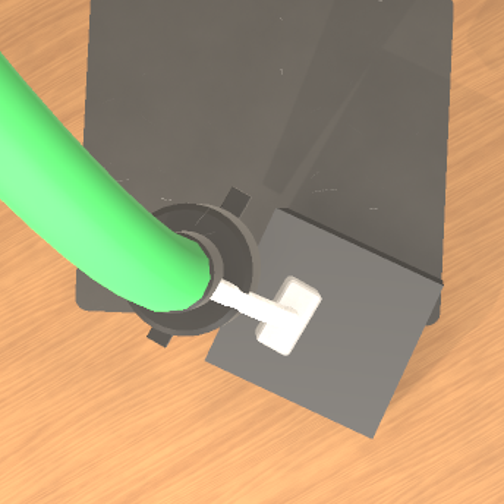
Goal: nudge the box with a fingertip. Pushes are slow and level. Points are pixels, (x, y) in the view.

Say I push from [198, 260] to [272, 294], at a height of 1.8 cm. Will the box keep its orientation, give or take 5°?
Yes.
